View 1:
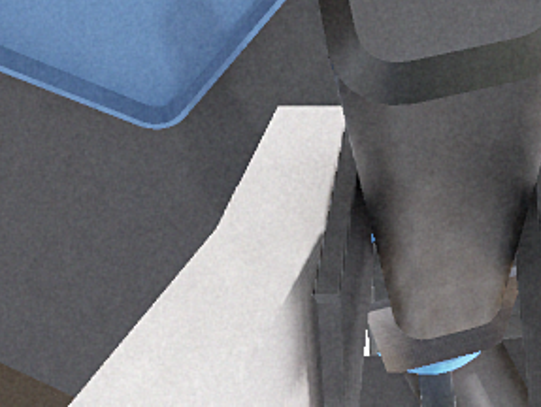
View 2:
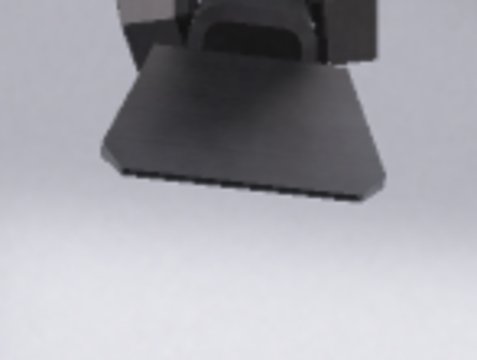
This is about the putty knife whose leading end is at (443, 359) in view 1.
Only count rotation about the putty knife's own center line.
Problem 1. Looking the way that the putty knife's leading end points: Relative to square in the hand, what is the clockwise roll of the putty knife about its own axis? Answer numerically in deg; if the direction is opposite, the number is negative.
-14.1
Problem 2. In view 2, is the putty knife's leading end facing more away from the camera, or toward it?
toward
